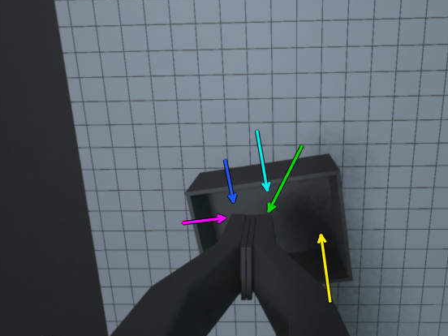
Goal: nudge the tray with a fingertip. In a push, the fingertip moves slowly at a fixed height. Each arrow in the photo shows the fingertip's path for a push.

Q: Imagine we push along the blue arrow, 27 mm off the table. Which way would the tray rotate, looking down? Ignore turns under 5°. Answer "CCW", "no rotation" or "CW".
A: CCW
